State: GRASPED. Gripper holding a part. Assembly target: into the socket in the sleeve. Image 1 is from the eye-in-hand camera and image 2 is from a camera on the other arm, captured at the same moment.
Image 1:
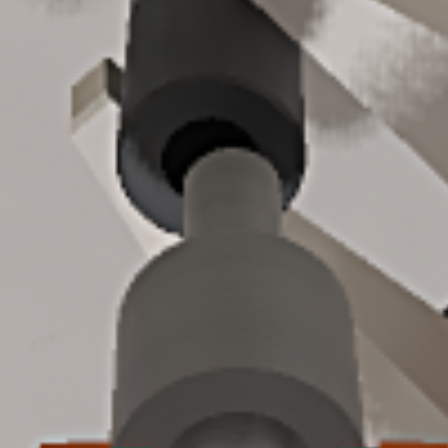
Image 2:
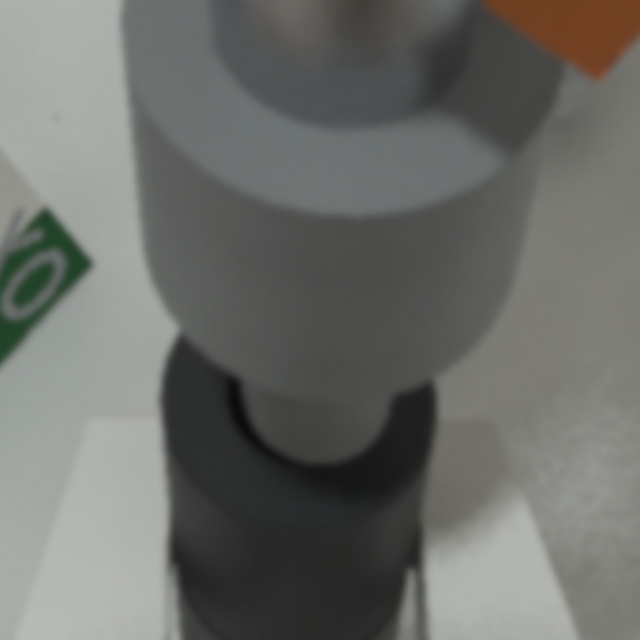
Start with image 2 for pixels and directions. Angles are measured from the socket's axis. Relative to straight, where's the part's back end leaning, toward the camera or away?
It's leaning toward the camera.
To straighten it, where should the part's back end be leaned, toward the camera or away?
It should be leaned away from the camera.
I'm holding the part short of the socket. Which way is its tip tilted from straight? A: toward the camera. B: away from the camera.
B
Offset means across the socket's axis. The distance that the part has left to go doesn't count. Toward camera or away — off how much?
1.3 mm toward the camera.
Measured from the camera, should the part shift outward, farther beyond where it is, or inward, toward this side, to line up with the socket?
Outward
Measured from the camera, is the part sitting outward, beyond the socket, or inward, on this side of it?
Inward
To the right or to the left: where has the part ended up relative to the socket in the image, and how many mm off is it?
To the right, 0.9 mm
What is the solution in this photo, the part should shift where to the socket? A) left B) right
A
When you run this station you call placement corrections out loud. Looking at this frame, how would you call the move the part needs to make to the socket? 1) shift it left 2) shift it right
1
